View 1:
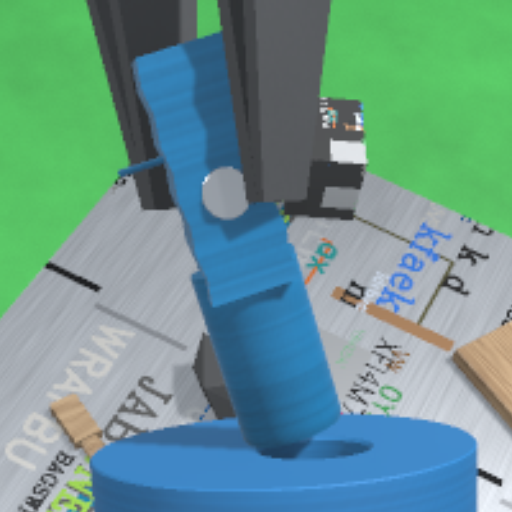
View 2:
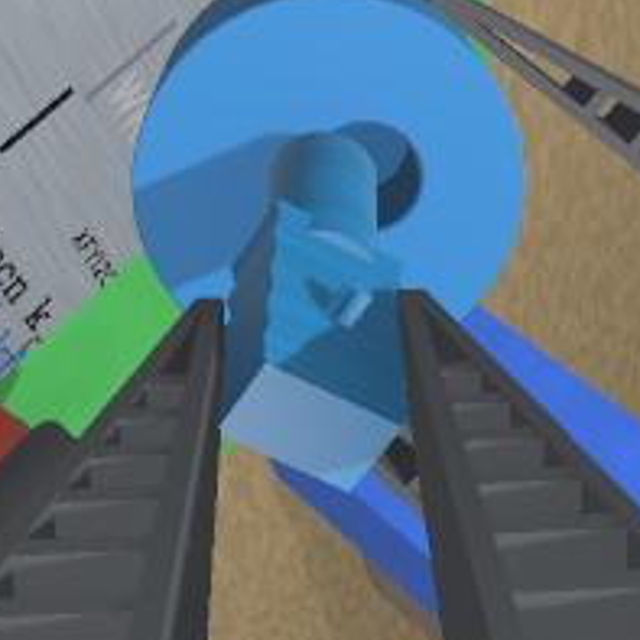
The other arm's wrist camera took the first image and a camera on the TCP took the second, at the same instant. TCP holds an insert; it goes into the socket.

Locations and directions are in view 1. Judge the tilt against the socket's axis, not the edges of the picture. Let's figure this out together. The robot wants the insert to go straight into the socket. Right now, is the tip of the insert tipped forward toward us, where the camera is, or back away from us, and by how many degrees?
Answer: Back away from us, 8 degrees.
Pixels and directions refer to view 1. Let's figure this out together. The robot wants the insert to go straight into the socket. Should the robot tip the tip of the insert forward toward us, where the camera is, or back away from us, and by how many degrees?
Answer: Forward toward us, 8 degrees.
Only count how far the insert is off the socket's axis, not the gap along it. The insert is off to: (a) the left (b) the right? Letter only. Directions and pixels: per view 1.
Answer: a
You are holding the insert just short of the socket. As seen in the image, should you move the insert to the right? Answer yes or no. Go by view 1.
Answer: Yes
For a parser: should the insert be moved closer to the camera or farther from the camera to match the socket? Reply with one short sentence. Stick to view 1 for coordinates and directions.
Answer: It should be moved closer to the camera.
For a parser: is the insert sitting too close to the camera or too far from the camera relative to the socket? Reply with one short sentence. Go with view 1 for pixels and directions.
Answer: It is too far from the camera.
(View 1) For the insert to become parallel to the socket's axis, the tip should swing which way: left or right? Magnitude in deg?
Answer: left, 14 deg
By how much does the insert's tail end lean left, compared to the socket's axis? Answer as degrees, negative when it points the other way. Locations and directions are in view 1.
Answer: 14
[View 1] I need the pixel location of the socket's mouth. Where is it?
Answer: (314, 447)
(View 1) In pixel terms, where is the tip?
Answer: (293, 427)
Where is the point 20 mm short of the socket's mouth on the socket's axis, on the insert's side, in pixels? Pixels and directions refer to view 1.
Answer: (307, 297)
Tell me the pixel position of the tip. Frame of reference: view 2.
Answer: (322, 176)
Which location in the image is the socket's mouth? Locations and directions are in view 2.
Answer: (363, 178)
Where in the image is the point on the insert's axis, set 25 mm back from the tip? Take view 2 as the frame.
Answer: (316, 285)
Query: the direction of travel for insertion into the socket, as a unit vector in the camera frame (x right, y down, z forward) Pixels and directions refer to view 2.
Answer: [-0.03, -0.33, 0.94]
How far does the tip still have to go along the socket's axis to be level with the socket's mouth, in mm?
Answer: 2 mm
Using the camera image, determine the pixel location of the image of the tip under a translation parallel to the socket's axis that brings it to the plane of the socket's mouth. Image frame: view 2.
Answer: (322, 172)
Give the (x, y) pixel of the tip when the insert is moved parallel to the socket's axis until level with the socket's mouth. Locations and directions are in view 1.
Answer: (294, 441)
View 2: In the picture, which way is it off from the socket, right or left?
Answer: left
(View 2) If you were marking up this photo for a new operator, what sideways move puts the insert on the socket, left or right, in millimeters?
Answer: Right, 5 mm
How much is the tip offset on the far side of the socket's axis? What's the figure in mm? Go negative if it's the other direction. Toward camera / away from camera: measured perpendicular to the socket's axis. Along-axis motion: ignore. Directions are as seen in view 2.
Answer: -2
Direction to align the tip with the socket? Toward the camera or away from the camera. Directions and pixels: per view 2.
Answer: away
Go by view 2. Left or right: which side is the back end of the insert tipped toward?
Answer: Left
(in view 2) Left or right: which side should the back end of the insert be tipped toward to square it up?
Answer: Right
